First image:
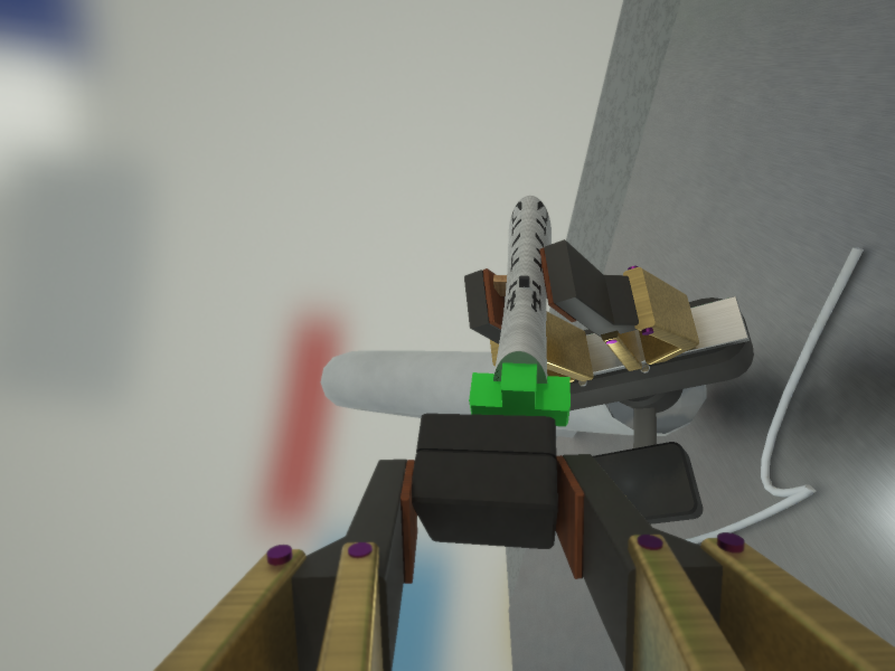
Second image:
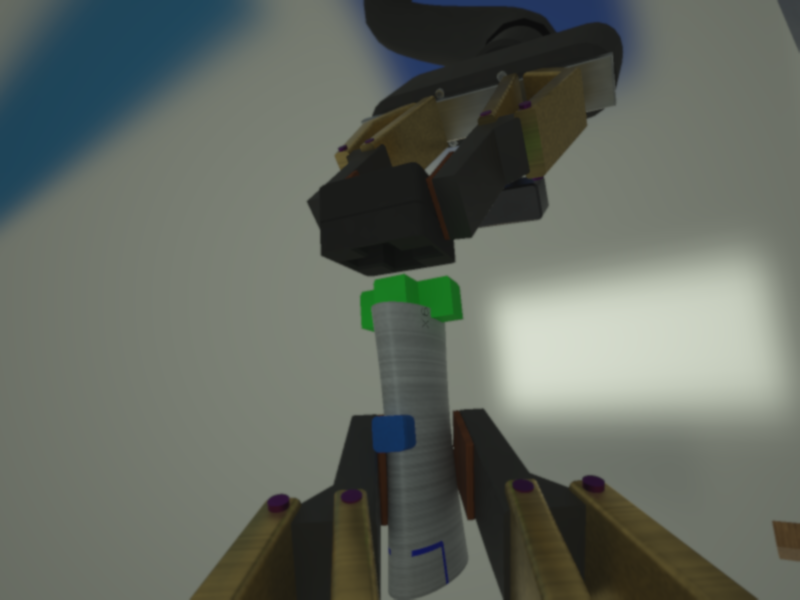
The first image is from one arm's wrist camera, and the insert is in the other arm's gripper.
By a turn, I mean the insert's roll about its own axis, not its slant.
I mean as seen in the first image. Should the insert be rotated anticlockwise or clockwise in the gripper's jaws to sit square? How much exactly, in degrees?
25.7° anticlockwise

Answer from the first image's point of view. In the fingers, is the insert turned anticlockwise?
No

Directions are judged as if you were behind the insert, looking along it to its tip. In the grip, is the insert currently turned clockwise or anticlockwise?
Anticlockwise

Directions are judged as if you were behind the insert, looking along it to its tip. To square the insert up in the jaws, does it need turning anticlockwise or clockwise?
Clockwise
